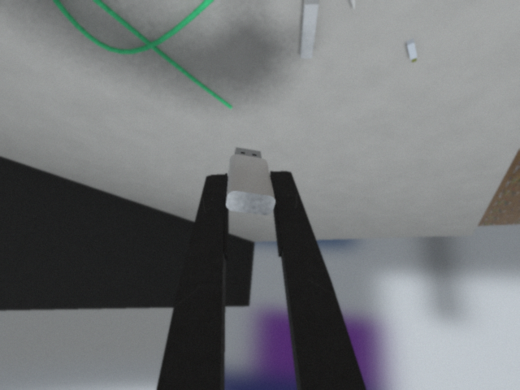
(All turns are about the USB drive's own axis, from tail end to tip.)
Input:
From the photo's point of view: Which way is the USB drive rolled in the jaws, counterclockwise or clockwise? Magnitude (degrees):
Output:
Clockwise, 13 degrees

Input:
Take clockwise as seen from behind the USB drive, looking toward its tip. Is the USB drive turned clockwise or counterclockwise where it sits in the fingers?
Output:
Clockwise

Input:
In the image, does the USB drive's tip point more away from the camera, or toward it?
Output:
Away
